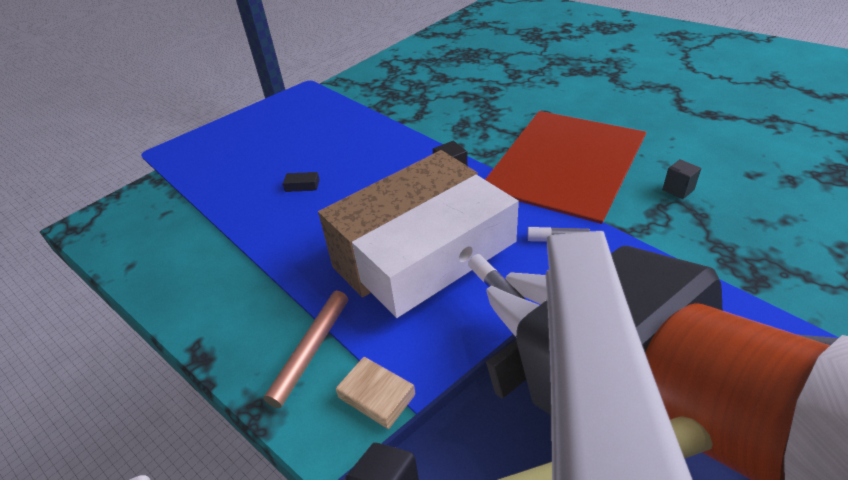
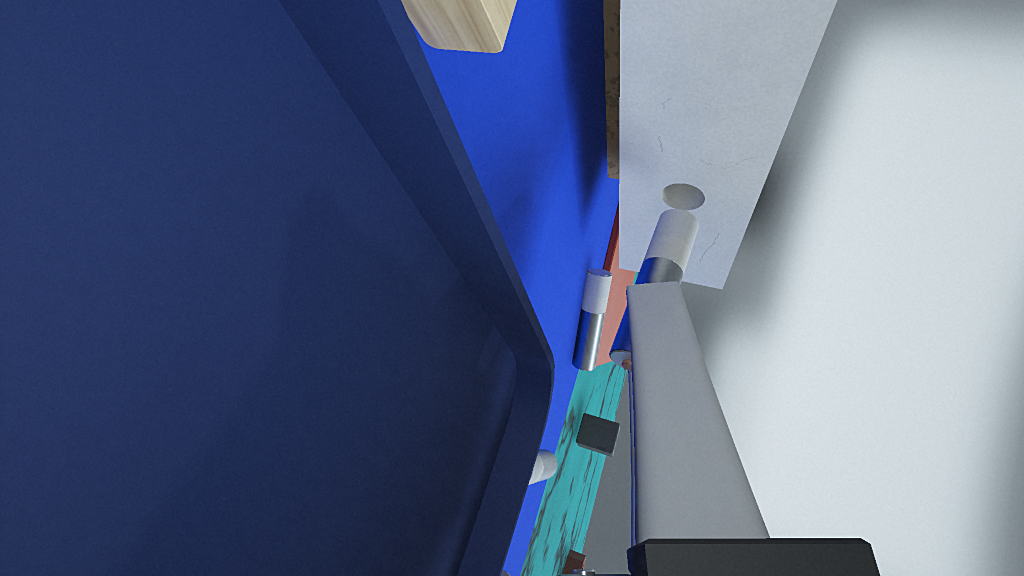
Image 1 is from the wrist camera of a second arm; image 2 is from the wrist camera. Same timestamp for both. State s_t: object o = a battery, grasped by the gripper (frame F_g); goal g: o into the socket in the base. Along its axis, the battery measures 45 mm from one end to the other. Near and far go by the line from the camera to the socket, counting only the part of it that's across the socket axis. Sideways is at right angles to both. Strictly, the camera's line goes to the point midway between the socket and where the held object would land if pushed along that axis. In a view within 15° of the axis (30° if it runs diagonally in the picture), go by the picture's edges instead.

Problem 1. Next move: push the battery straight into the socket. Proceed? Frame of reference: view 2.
No. Tilt the battery's back end 4 degrees right and 5 degrees to the far side, pivoting on its leading end. Shift the battery 0.7 mm left. Then slide it straight in.
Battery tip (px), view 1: (474, 260)
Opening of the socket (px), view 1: (465, 254)
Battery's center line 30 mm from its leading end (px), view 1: (504, 290)
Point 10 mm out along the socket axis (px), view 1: (476, 262)
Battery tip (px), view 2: (679, 221)
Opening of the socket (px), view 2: (682, 197)
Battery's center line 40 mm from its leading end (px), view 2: (635, 347)
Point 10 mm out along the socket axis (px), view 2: (675, 226)
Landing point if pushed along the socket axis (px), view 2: (685, 197)
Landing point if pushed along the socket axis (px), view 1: (465, 253)
